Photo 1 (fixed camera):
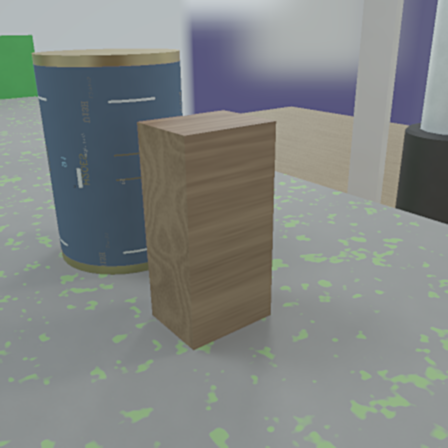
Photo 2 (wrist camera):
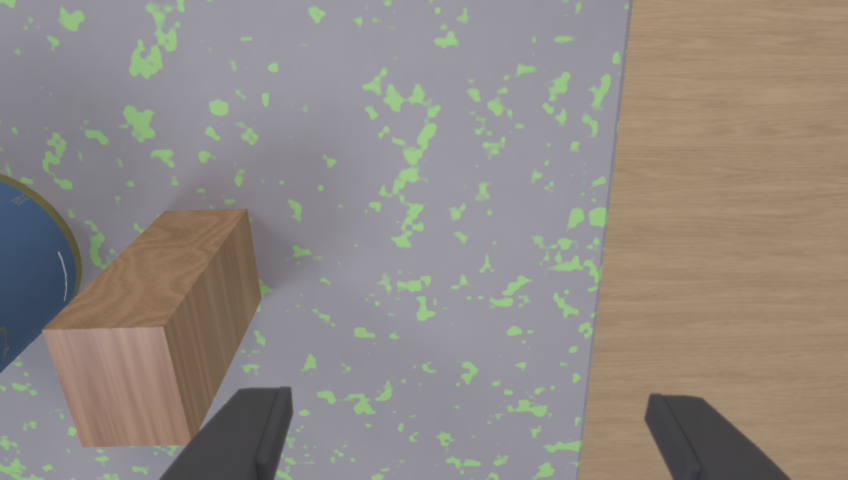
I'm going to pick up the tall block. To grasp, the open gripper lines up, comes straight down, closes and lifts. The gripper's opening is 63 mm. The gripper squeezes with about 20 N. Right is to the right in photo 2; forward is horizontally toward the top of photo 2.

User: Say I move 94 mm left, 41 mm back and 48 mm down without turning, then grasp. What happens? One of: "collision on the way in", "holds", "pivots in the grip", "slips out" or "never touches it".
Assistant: never touches it
